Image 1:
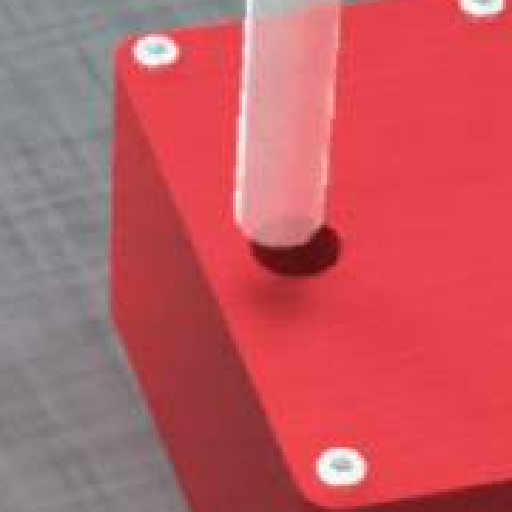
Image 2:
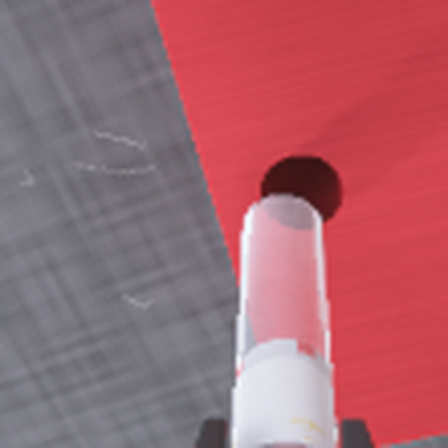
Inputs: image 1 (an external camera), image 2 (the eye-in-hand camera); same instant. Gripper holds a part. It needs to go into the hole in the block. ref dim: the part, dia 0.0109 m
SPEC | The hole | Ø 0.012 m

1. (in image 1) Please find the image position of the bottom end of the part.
[278, 220]

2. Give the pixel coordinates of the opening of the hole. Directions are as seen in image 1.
[296, 246]

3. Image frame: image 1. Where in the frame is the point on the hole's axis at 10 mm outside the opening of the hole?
[300, 184]

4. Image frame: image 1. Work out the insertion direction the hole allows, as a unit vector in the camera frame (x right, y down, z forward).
[-0.03, 0.65, 0.76]

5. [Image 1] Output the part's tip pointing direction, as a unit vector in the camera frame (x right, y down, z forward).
[-0.03, 0.65, 0.76]

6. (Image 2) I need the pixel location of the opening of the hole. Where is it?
[301, 192]

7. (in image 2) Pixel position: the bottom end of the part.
[282, 226]

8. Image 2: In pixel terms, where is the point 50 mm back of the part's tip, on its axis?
[284, 432]

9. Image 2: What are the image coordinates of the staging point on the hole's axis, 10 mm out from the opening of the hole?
[302, 223]

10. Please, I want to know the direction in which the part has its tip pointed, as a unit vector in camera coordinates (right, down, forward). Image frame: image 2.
[-0.01, -0.47, 0.88]

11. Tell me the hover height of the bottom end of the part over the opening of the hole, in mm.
6.2 mm

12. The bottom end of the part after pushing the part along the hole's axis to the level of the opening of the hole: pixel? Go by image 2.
[282, 207]

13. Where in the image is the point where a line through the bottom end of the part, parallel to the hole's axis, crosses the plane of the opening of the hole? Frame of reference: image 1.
[275, 258]

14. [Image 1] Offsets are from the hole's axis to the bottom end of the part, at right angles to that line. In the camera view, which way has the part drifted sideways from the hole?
To the left

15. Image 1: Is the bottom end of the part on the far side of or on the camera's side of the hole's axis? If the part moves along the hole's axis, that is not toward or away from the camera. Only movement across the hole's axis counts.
camera's side

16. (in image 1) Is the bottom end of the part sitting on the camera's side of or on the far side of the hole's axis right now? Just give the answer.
camera's side
